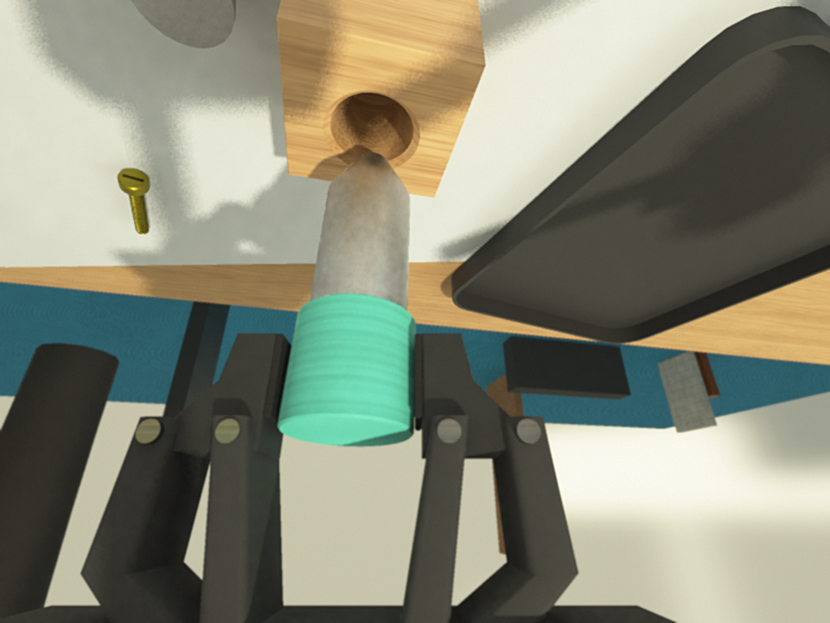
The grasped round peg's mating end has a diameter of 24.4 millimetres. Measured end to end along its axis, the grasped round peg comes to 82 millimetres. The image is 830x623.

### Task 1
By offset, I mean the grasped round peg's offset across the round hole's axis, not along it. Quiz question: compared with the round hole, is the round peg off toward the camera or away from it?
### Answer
Away from it
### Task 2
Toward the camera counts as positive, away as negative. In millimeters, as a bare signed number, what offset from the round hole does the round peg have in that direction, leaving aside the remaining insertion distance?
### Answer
-7.9
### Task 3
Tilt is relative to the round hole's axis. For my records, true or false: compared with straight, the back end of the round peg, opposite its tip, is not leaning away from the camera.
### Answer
True
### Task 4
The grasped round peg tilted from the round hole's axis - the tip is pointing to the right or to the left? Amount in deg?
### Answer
1 degree right
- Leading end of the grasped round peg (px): [372, 166]
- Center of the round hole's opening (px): [371, 135]
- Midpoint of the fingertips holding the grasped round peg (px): [353, 345]
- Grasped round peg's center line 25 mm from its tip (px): [366, 227]
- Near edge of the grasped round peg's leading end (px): [373, 152]
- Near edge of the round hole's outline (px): [374, 97]
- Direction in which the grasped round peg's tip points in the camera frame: [0.02, -0.87, 0.49]
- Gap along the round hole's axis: 4.5 mm
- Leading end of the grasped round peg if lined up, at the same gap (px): [371, 145]
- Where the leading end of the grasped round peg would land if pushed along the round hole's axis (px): [373, 155]
